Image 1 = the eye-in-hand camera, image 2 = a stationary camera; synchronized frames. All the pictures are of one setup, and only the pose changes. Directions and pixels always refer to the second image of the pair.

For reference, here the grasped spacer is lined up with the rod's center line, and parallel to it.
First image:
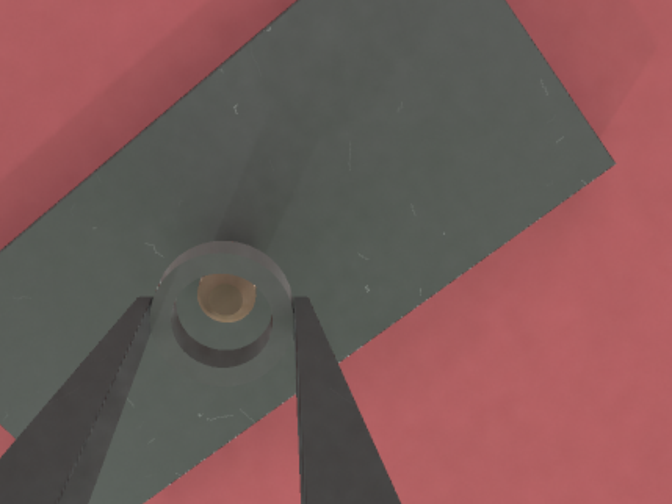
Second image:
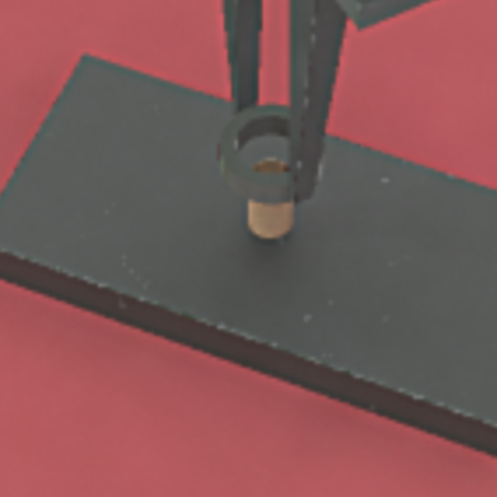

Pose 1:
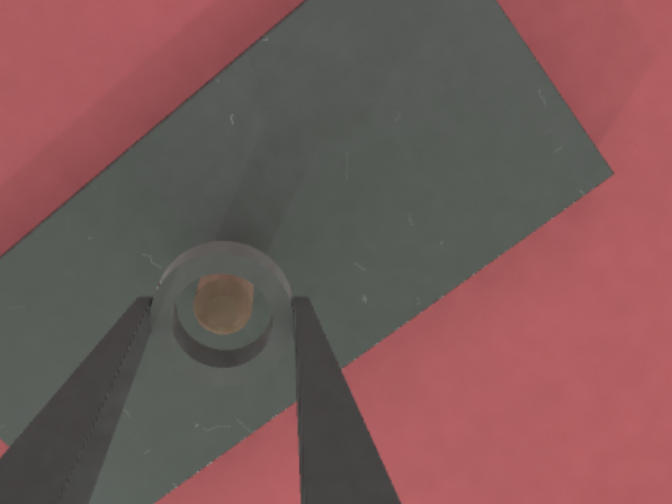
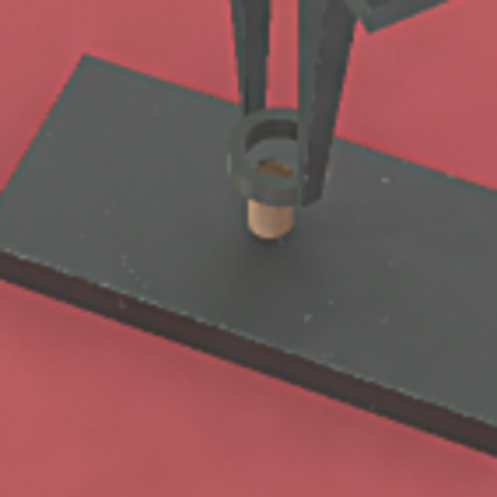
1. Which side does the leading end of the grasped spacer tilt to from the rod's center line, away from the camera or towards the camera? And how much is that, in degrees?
0°

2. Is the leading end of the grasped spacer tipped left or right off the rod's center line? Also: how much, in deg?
0°
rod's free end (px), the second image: [271, 171]
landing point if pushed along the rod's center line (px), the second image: [279, 170]
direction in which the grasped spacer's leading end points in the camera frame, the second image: [0.01, 0.62, 0.79]

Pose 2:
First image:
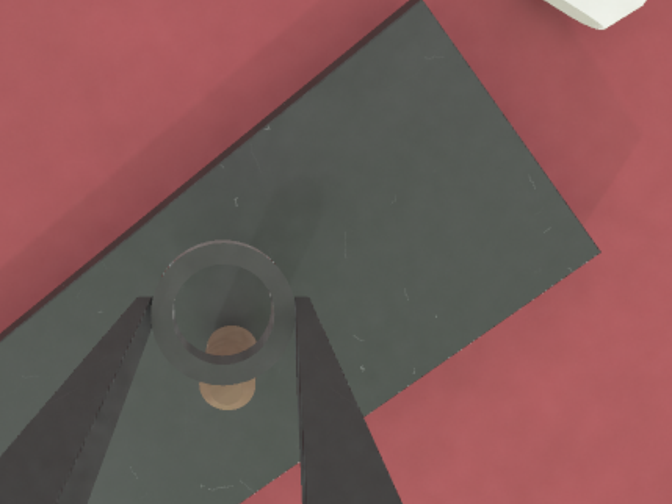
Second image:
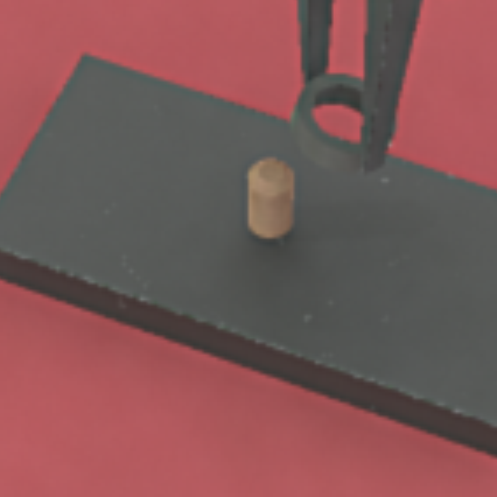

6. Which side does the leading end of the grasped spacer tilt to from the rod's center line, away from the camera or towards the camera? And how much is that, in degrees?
towards, 2°

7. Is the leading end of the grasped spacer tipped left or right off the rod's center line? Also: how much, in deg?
left, 13°
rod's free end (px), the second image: [271, 171]
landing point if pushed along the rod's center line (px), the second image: [338, 142]
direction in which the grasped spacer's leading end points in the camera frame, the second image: [-0.22, 0.62, 0.75]
